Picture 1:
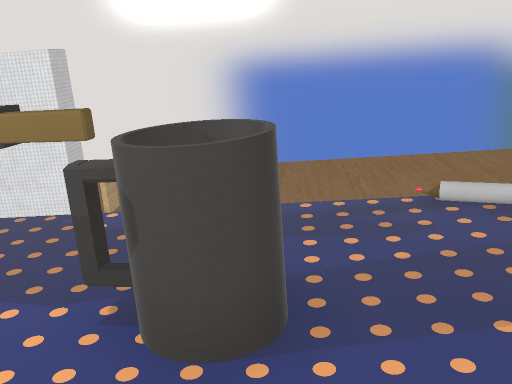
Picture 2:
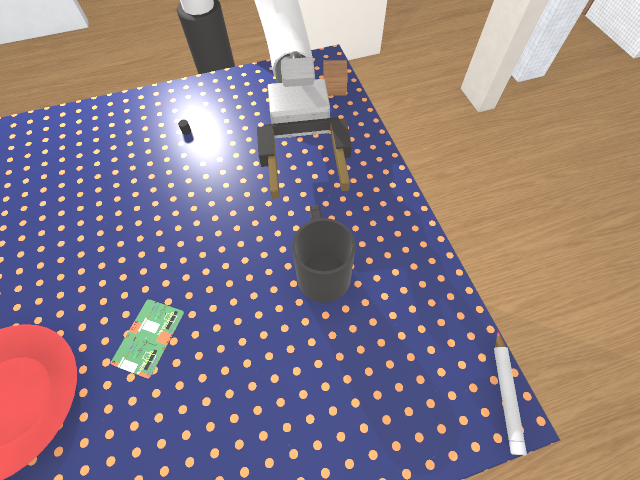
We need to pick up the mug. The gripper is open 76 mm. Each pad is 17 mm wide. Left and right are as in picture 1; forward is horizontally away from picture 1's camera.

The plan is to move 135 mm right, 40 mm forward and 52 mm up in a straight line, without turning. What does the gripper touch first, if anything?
Nothing
